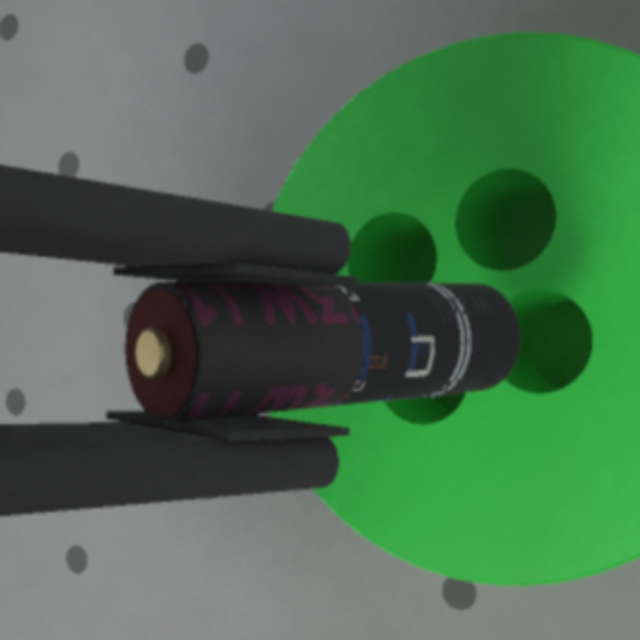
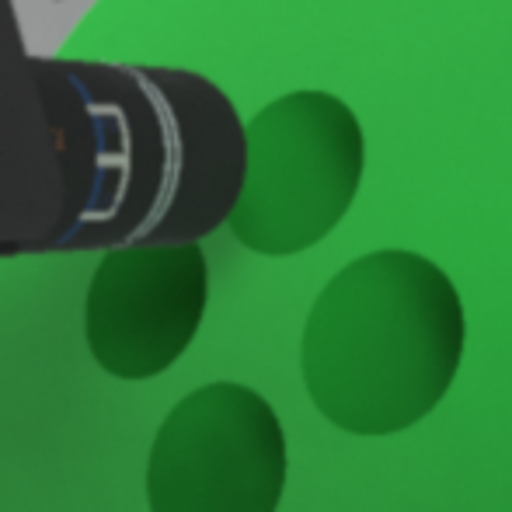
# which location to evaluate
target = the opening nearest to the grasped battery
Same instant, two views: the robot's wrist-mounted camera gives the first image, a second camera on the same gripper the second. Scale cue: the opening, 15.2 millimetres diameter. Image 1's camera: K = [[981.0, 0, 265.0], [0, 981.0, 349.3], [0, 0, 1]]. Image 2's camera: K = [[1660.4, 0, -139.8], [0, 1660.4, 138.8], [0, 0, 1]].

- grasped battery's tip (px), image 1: [477, 337]
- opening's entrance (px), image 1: [539, 341]
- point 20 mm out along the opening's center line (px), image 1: [497, 337]
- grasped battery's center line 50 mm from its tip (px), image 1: [158, 352]
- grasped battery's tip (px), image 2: [171, 156]
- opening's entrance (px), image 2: [290, 172]
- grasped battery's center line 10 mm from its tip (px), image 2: [99, 155]
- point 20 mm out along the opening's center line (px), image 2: [132, 96]
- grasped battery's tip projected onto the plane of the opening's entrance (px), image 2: [296, 213]
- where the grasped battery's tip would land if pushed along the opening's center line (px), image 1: [511, 340]

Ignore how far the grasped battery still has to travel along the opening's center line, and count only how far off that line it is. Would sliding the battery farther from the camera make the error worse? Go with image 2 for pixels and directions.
No

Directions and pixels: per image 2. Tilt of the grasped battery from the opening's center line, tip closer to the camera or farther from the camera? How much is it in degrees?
farther, 17 deg

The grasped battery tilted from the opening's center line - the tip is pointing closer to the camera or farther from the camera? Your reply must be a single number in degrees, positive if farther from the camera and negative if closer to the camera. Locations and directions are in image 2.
+17

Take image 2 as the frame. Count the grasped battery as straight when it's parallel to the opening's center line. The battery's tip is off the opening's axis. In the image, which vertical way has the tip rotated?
Up

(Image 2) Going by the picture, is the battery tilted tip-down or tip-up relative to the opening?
tip-up
